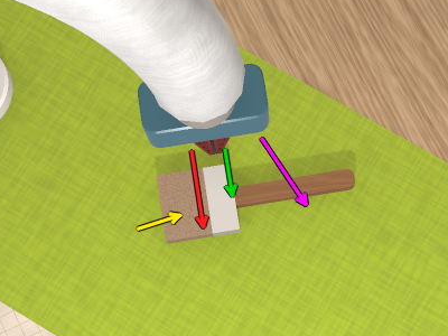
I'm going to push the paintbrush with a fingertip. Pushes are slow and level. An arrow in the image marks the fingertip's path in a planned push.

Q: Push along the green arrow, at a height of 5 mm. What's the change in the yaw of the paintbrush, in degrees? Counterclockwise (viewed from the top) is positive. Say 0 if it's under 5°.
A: 0
